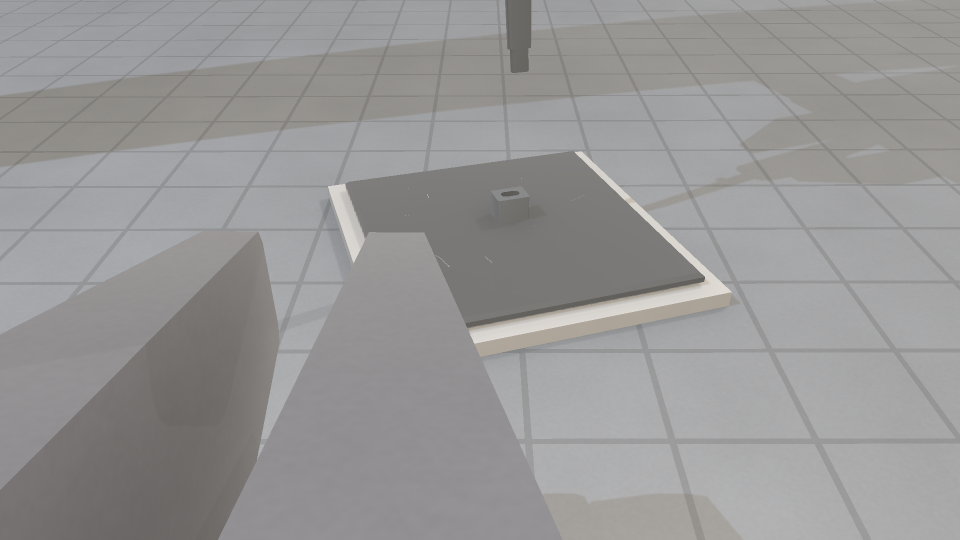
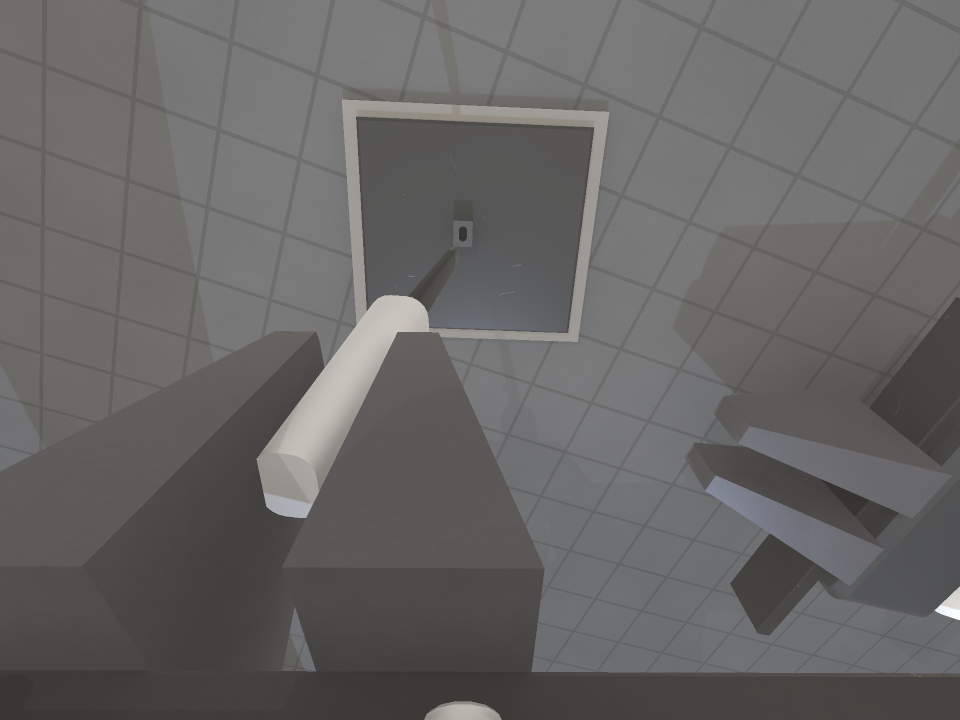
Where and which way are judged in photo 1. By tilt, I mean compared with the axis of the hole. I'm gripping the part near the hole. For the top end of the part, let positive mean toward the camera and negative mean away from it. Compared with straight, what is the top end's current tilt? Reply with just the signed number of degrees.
-9

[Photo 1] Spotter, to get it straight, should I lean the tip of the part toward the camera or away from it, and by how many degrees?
Away from the camera, 9°

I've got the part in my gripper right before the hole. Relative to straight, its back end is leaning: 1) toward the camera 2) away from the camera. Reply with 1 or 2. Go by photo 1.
2

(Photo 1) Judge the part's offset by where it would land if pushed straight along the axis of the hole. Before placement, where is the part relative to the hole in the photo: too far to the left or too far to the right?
It's too far to the right.

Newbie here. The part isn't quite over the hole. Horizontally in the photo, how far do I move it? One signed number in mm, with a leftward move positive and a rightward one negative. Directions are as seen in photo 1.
+2 mm

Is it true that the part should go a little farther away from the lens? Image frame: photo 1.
No

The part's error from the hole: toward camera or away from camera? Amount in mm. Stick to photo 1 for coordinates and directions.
Away from camera, 2 mm.

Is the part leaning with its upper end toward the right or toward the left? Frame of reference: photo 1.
Its upper end is leaning toward the left.

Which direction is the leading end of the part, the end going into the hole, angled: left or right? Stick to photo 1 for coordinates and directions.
right
